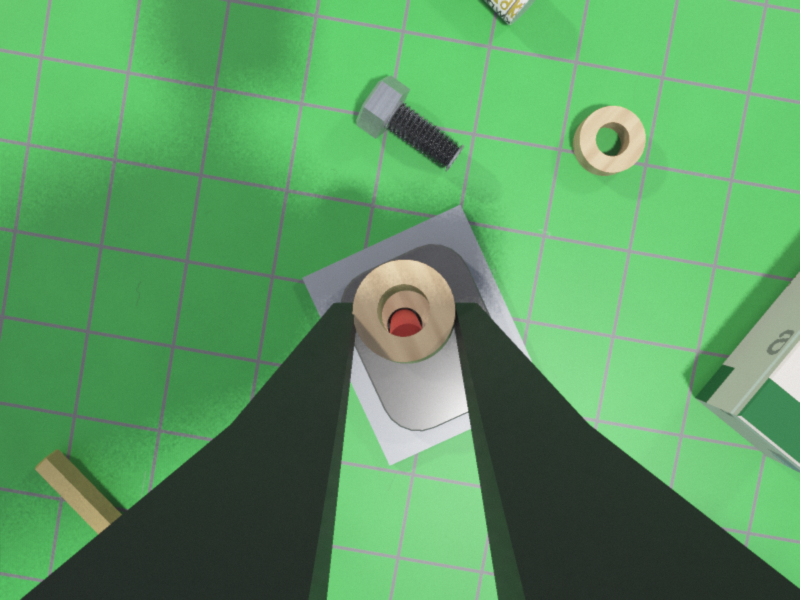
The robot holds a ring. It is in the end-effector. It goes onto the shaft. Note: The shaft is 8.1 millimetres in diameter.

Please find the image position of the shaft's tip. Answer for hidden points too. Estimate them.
(407, 342)
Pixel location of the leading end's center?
(406, 315)
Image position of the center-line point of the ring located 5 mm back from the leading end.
(404, 312)
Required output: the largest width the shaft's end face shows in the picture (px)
37
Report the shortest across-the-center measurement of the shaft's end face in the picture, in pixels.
37
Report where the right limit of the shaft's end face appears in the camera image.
(426, 342)
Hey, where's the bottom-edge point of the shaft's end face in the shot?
(407, 360)
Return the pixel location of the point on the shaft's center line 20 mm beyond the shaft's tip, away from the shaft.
(409, 352)
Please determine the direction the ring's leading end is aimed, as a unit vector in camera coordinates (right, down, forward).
[0.09, 0.13, 0.99]
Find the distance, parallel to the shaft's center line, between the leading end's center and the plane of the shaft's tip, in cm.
Unclear when looking along the axis: about 0.6 to 2.2 cm. A look from the side would help.
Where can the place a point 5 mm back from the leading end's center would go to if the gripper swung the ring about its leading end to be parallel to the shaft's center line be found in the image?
(407, 316)
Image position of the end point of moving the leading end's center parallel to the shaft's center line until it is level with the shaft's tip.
(406, 312)
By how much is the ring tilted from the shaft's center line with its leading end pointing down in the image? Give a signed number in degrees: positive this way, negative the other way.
10.0
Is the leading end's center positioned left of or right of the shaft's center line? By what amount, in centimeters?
0.0 cm
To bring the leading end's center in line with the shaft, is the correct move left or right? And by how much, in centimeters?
0.0 cm
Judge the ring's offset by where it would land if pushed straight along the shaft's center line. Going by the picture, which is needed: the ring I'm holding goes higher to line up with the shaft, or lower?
lower
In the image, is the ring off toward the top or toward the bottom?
Top
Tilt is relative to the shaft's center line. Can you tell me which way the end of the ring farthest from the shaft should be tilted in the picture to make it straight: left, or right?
Right
